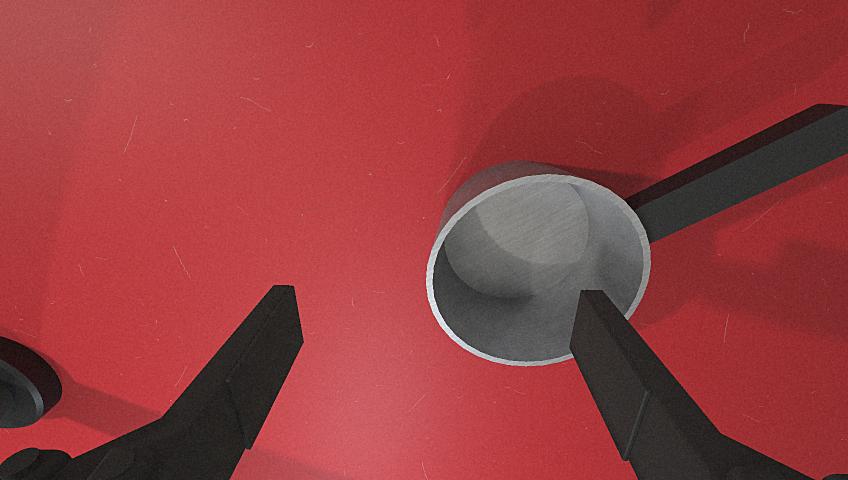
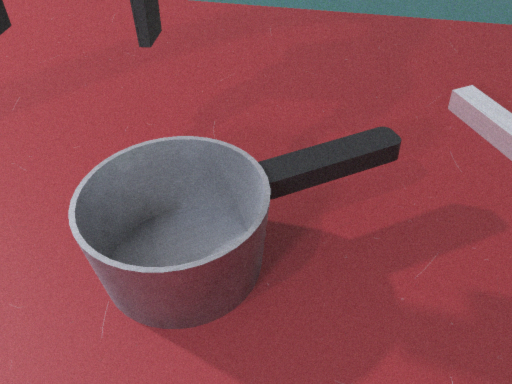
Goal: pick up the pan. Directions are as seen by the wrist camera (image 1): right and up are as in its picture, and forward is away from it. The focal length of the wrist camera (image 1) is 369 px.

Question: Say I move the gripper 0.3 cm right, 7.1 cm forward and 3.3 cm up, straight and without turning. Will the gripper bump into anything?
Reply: No
